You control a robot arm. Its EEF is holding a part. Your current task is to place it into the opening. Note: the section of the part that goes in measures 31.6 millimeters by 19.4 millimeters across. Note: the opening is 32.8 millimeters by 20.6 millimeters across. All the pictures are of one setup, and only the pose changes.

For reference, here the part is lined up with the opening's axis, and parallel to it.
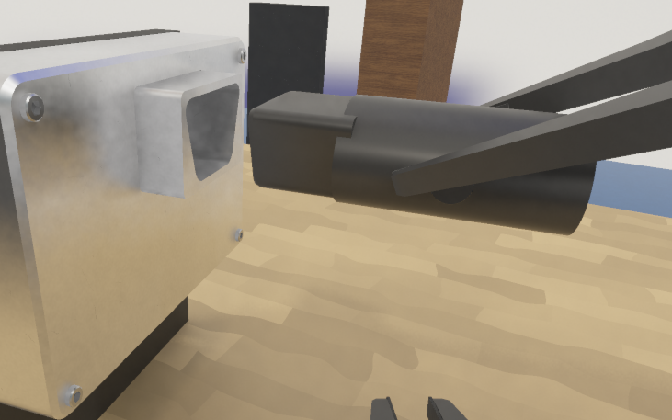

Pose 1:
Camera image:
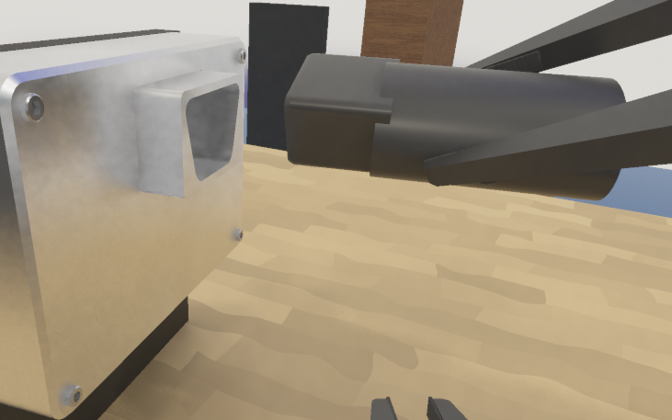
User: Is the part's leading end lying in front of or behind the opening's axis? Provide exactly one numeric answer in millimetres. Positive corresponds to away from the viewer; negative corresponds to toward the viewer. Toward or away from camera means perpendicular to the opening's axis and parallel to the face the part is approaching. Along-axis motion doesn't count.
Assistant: 4

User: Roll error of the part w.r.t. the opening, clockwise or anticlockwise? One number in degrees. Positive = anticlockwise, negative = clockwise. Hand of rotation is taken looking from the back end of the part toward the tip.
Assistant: 13.6

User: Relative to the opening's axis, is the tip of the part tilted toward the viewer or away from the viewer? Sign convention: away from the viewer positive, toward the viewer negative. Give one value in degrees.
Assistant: -5.5

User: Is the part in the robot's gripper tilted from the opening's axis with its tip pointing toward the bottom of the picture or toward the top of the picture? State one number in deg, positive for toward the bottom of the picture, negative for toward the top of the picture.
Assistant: 1.0

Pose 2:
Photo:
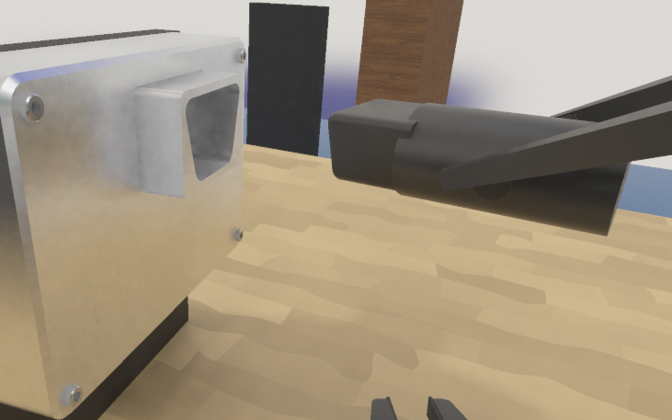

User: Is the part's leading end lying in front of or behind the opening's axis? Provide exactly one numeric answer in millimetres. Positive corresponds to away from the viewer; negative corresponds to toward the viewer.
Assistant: 31

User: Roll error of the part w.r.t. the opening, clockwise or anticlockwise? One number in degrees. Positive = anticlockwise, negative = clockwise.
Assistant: 0.5

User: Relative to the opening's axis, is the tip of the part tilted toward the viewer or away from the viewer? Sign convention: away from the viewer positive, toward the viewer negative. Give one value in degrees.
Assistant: 15.0

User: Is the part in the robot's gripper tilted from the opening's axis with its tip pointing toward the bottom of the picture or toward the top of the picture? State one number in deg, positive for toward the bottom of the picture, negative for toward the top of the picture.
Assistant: -2.3

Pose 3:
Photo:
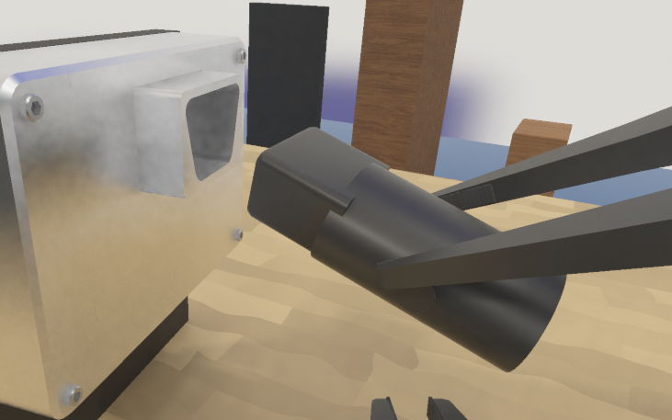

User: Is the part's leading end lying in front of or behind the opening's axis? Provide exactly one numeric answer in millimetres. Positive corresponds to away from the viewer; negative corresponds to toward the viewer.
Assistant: 2

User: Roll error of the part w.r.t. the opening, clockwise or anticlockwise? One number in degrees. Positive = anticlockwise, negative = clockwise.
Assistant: 3.1

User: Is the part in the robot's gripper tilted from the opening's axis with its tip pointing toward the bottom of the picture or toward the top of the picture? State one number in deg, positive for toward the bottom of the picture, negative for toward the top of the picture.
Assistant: -20.4

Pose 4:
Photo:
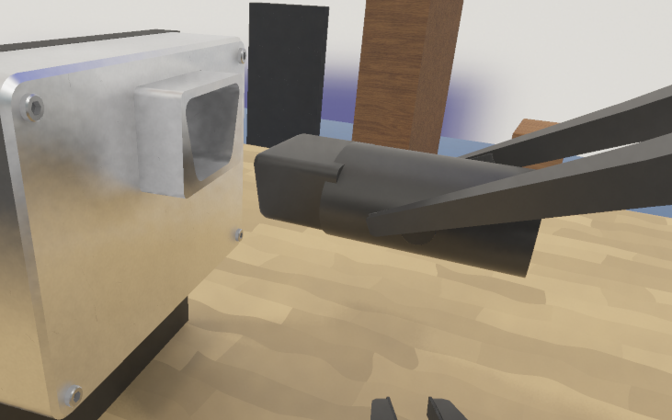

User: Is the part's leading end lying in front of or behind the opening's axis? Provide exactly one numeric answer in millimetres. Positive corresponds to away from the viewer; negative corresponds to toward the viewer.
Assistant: 21

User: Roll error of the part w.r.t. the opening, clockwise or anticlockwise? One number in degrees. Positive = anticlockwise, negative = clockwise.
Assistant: 0.0

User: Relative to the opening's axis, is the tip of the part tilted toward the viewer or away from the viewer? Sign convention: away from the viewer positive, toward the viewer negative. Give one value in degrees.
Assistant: 7.4

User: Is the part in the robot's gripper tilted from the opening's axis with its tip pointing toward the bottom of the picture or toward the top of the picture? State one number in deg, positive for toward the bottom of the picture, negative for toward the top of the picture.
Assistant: -2.2

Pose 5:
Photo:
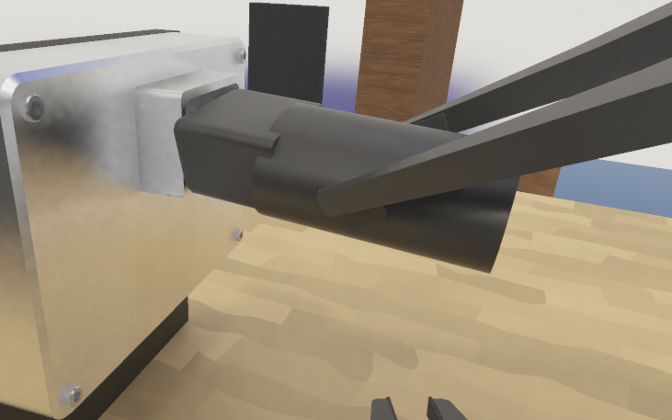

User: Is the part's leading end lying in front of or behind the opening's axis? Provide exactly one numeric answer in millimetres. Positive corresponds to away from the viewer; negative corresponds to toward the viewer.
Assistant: -8

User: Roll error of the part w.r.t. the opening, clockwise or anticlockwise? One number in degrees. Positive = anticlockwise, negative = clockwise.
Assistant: 6.0

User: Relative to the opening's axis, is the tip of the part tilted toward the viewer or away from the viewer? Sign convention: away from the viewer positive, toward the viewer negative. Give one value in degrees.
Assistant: 3.4

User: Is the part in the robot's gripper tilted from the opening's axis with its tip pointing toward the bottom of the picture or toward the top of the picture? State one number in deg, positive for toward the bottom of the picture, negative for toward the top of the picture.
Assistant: -4.9

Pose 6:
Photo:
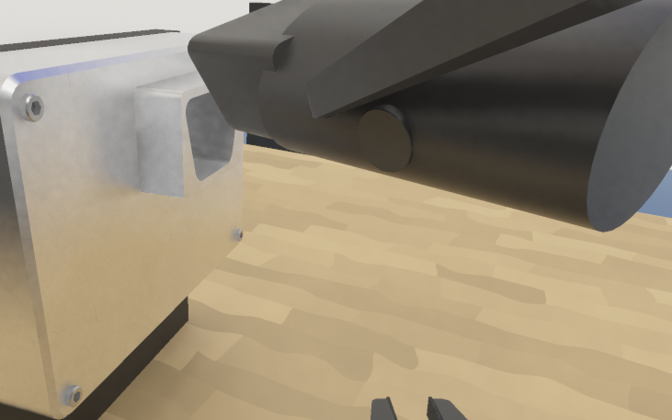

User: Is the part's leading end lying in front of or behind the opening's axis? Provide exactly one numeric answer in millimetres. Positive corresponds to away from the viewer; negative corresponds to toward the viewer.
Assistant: -26

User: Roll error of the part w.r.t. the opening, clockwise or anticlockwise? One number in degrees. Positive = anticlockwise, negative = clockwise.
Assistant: 15.3

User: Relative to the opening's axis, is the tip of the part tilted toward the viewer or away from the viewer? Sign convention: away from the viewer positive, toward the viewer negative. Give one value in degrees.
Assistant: 29.4

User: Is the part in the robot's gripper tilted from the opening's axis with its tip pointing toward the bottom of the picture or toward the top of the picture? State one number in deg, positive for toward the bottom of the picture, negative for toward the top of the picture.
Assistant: -3.4

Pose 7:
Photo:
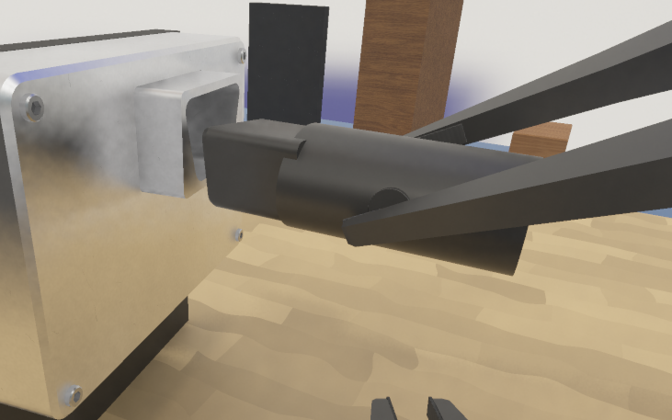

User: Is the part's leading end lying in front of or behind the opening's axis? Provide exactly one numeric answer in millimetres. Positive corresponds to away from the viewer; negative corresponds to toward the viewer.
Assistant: -2

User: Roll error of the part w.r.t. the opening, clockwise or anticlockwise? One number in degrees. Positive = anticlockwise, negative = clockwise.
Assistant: -6.1

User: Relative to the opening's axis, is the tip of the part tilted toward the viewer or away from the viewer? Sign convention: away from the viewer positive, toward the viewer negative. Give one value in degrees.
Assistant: 5.5

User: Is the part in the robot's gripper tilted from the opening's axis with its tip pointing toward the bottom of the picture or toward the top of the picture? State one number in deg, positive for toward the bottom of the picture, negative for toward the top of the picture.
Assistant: -2.5
